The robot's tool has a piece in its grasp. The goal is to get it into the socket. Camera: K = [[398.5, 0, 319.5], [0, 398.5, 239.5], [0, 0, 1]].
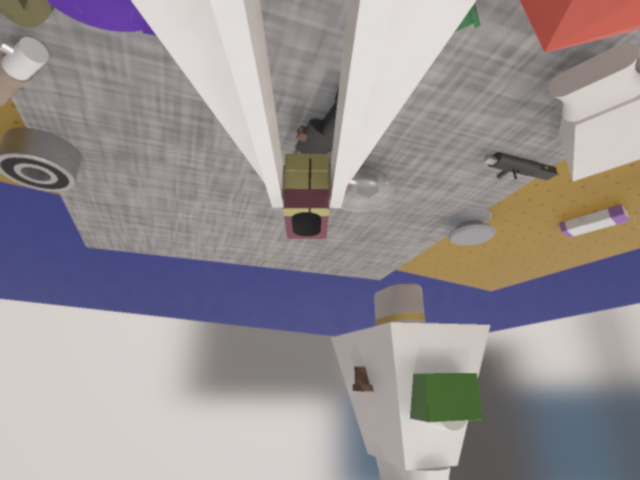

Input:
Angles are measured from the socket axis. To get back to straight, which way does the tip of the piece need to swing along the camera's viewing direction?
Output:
Away from the camera

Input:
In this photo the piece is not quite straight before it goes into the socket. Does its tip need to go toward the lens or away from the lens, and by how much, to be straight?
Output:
Away from the lens, 4.5°

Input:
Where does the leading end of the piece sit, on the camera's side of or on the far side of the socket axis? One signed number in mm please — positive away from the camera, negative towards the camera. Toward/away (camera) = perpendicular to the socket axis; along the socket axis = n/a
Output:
-2.6

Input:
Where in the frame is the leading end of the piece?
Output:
(396, 290)

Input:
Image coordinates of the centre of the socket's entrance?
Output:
(306, 225)

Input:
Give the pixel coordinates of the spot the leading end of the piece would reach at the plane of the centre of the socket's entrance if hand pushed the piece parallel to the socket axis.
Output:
(391, 219)

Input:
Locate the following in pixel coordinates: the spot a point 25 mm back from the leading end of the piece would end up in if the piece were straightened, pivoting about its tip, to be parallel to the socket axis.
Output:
(402, 363)

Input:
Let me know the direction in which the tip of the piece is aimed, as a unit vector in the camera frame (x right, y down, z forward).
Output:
[-0.01, -0.95, 0.31]

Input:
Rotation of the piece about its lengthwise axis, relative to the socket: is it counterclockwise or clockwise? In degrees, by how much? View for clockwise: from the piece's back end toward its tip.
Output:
15.9° clockwise

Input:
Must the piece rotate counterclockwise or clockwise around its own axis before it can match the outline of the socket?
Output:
Counterclockwise

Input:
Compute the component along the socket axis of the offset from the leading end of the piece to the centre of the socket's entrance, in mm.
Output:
28.0
